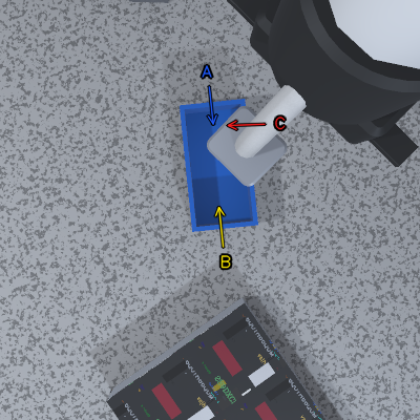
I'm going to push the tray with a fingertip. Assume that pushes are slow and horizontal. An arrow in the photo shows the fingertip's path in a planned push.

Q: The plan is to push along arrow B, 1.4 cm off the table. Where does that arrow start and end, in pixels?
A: From (223, 247) to (219, 207)

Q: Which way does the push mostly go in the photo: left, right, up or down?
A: up

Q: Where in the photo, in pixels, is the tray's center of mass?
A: (218, 166)

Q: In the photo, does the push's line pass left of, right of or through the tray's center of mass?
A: Through it

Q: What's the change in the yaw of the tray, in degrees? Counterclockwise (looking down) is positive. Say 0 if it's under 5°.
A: 0
